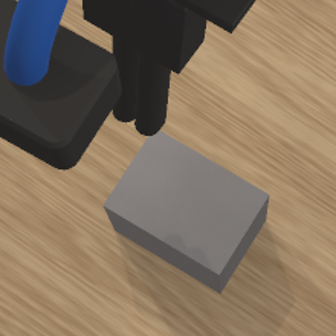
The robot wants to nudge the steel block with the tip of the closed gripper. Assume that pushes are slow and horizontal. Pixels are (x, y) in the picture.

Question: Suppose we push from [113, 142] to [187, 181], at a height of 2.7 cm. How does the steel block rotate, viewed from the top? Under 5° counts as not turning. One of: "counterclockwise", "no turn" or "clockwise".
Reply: clockwise
